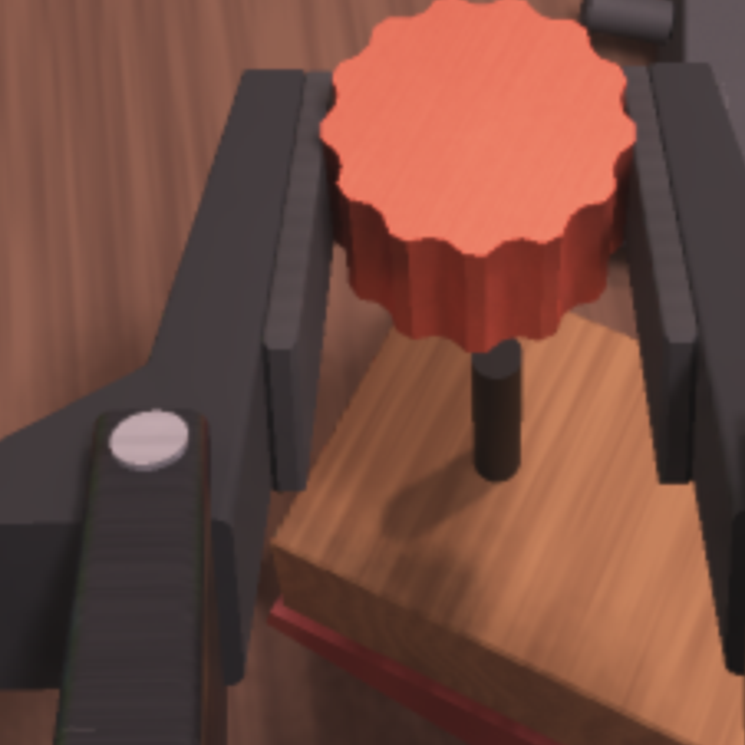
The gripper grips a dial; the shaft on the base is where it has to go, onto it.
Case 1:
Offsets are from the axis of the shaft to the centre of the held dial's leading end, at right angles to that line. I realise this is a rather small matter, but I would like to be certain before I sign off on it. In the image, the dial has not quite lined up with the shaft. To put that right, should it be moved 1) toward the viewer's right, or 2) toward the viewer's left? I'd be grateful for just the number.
1
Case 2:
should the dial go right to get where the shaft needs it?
yes
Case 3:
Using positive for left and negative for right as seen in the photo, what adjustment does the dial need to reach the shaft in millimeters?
-1.5 mm
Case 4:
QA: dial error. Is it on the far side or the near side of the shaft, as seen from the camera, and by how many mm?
Near side, 2.5 mm
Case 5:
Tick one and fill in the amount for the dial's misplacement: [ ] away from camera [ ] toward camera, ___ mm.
Toward camera, 2.5 mm
